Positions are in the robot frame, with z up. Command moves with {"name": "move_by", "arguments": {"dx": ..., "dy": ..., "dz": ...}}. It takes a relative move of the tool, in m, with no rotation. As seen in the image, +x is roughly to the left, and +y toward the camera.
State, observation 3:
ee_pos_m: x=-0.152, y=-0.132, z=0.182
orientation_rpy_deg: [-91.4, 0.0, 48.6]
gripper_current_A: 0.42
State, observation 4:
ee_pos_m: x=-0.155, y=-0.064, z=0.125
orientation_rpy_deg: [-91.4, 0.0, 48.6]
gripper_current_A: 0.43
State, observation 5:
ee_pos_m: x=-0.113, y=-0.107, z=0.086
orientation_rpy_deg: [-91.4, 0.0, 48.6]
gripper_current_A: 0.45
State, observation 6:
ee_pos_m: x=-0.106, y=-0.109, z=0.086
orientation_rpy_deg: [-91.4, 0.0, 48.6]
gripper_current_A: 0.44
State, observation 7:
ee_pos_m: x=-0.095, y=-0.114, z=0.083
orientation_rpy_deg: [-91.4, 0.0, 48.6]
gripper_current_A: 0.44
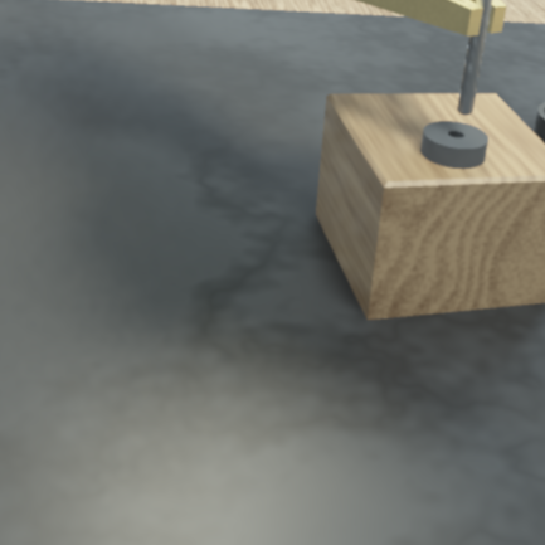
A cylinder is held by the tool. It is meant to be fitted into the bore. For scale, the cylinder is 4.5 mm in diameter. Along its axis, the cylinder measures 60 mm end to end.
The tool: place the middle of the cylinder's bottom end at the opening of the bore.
{"name": "move_by", "arguments": {"dx": 0.001, "dy": 0.000, "dz": -0.007}}

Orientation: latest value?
[-91.4, 0.0, 48.6]

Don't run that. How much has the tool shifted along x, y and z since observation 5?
x=0.018, y=-0.007, z=-0.003

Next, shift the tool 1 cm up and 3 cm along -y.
{"name": "move_by", "arguments": {"dx": 0.000, "dy": -0.030, "dz": 0.010}}
